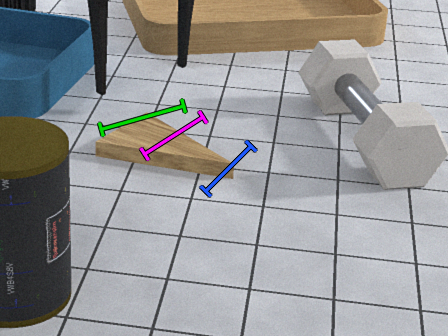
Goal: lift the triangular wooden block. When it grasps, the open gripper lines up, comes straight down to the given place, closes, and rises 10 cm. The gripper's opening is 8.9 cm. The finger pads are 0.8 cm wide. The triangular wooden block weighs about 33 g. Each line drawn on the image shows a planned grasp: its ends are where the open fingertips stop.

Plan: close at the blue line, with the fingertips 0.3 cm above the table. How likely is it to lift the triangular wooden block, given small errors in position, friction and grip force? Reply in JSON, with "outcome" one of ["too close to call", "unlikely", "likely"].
{"outcome": "likely"}
